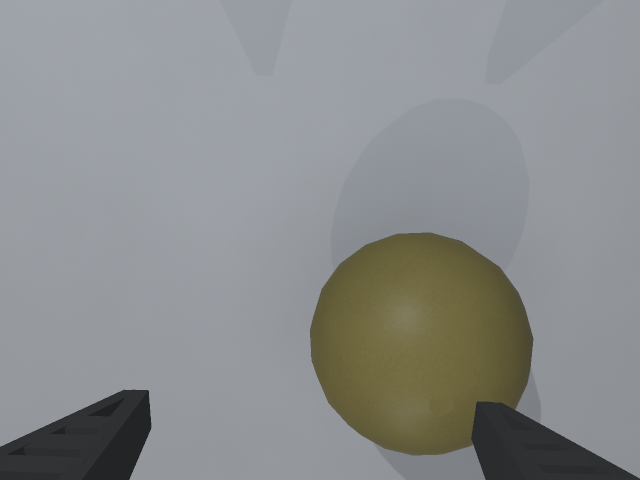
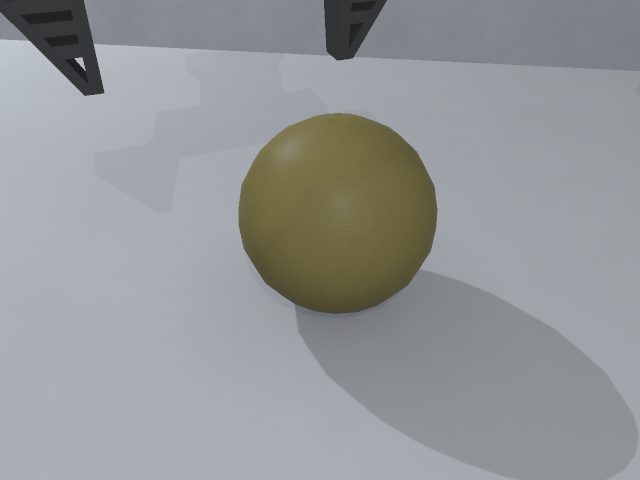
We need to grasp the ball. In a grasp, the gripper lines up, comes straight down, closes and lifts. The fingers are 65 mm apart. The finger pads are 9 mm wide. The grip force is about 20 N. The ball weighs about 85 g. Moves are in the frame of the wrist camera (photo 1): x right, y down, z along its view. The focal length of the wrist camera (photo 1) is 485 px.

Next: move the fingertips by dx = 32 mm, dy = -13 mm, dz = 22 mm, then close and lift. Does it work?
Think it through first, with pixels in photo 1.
Open fingertips: (310, 326) and (574, 335)
Their height above the table: 57 mm
Way in: clear.
The fingers overlap it by 6 mm from their tips.
They meet a corner or a slope.
That's too steep for friction to hold.
Answer: No

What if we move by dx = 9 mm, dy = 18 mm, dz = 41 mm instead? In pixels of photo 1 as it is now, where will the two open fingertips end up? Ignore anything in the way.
(232, 421) and (461, 429)

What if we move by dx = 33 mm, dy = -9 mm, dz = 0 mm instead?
(315, 363) and (638, 374)

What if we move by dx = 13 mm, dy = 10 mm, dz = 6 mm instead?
(218, 445) and (524, 455)

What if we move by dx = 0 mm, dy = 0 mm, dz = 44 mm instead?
(203, 356) and (425, 363)

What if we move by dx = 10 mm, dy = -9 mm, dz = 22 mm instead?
(223, 342) and (486, 351)

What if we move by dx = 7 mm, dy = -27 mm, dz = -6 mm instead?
(175, 276) and (519, 288)
